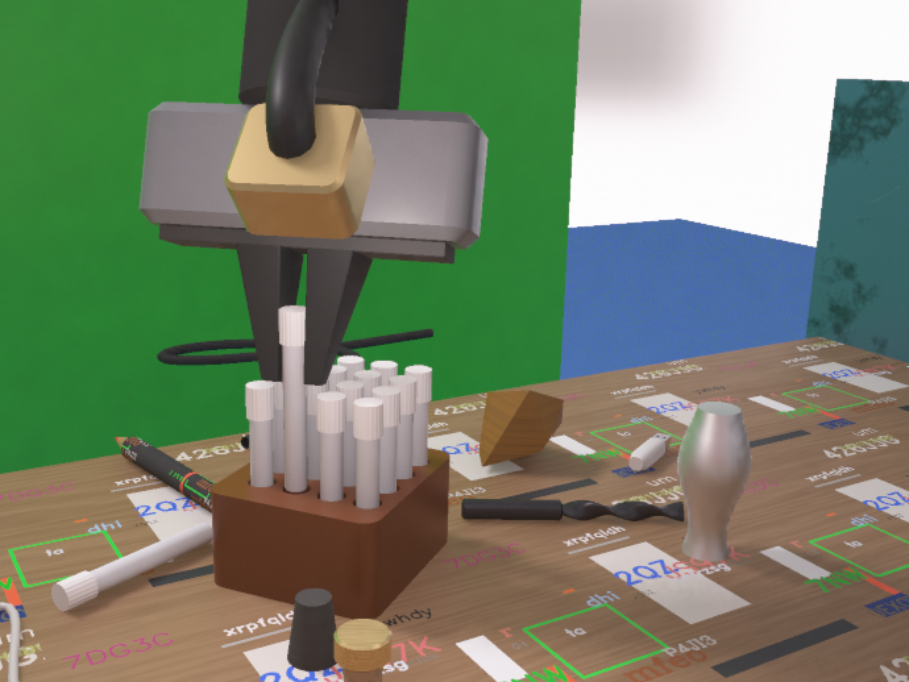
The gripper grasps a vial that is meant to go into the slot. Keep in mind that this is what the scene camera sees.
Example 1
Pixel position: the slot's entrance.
(296, 488)

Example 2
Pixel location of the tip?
(296, 488)

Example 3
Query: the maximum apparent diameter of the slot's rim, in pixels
28 px

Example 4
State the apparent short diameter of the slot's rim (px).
11 px

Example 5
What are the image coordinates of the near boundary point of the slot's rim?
(296, 493)

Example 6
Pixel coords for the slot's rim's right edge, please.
(310, 487)

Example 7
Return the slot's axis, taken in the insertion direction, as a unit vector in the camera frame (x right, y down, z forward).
[-0.02, 0.96, 0.26]

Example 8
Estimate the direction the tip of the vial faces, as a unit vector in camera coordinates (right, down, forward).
[-0.02, 0.96, 0.26]

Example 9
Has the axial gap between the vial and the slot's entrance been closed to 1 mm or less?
Yes

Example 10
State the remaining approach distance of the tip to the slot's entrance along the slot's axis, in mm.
0 mm

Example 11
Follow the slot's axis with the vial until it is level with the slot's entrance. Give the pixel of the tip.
(296, 488)

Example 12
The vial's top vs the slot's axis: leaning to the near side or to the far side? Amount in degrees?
0°

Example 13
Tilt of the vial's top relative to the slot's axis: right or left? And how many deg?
0°

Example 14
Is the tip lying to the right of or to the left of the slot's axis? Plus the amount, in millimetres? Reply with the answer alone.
0 mm

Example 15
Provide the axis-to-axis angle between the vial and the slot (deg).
0°
